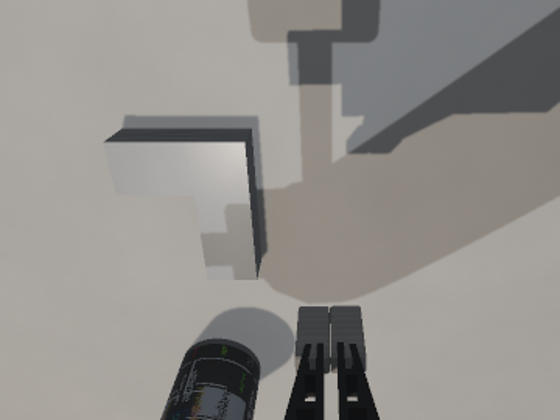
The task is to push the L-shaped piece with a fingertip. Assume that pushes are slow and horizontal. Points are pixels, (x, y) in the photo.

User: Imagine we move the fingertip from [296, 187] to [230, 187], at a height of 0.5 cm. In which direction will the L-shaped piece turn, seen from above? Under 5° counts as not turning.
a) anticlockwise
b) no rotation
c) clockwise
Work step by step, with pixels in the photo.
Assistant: In the photo, it goes mostly left.
The center of mass is at [206, 192]. Projected to the push's height, it's at [208, 188].
The push's line passes through the center of mass.
Pushing left, through the center of mass, slides it with almost no turn.
Answer: b
